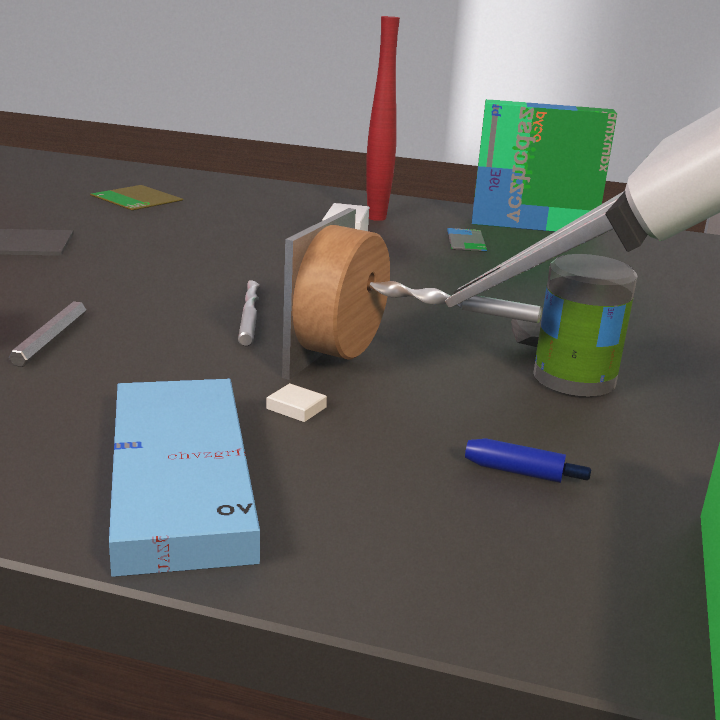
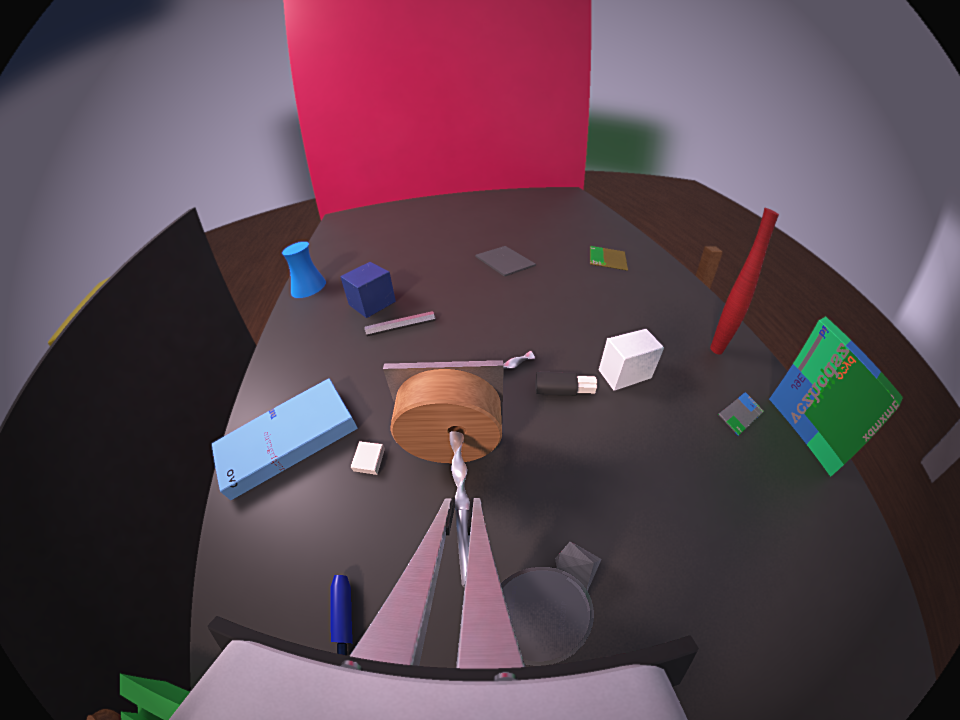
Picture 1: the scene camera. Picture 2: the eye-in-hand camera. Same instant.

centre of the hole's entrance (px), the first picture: [371, 282]
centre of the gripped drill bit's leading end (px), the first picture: [371, 285]
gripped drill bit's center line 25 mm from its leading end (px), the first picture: [420, 294]
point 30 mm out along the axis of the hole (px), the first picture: [427, 294]
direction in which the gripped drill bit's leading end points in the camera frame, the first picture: [-0.94, -0.19, 0.28]
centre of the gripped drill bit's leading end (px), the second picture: [456, 433]
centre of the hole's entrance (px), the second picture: [457, 431]
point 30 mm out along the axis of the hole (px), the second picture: [455, 479]
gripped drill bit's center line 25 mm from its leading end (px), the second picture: [459, 473]
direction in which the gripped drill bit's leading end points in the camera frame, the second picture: [-0.11, -0.68, 0.72]
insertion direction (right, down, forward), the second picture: [-0.01, -0.69, 0.72]
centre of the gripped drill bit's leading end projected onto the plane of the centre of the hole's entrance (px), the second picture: [456, 432]
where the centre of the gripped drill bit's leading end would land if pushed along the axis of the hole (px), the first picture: [370, 285]

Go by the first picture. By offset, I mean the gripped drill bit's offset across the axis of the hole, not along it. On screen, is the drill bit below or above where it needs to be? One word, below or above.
below

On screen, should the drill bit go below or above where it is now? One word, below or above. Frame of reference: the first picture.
above

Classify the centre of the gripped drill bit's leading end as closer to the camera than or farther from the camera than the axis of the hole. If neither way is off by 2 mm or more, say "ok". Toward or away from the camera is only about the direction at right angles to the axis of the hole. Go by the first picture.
ok

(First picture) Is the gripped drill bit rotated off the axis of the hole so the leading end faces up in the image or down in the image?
down

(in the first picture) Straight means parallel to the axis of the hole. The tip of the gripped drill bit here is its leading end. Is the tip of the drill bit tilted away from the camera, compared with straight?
No

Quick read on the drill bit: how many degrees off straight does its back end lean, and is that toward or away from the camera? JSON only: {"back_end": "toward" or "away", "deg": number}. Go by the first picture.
{"back_end": "away", "deg": 6}

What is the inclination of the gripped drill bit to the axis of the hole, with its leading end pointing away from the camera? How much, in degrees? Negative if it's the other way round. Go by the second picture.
+1

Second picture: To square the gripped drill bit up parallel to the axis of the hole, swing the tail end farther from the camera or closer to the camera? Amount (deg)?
1° farther
